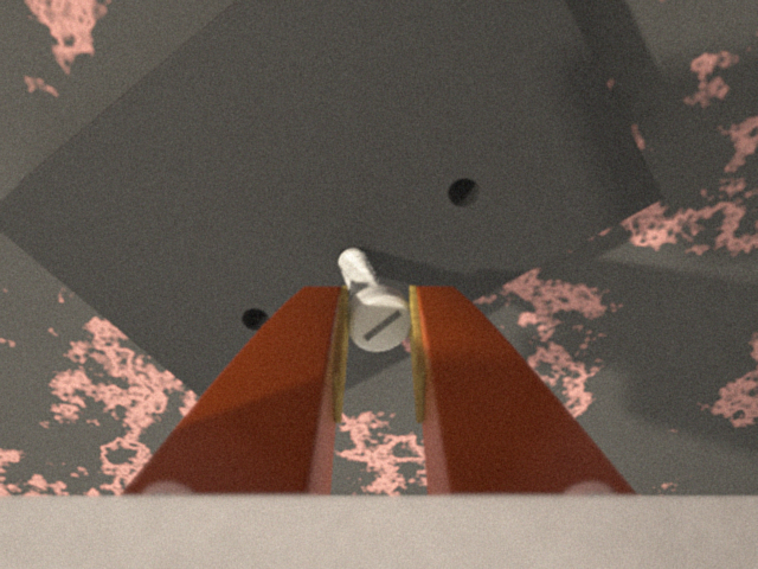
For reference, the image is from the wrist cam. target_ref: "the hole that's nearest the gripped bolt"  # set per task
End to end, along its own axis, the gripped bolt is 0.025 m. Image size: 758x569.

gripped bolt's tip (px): (352, 260)
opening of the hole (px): (352, 260)
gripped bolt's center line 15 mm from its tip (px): (369, 296)
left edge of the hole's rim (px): (337, 259)
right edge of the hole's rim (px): (367, 261)
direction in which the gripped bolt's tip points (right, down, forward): [-0.24, -0.48, 0.85]
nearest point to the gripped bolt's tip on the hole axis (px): (352, 265)
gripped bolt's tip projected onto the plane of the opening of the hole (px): (353, 255)
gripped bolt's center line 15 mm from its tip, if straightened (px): (349, 303)
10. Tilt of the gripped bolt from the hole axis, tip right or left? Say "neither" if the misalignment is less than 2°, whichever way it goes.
left
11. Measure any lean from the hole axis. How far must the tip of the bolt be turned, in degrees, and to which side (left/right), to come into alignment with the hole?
13 degrees, right
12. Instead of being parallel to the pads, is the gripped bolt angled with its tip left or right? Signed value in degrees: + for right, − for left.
-14
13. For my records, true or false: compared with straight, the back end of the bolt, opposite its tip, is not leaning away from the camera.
True
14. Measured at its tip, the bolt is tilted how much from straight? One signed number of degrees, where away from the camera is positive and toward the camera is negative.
+6°
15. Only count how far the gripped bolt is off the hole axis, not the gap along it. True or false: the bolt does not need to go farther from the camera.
False
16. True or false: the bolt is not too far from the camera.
True
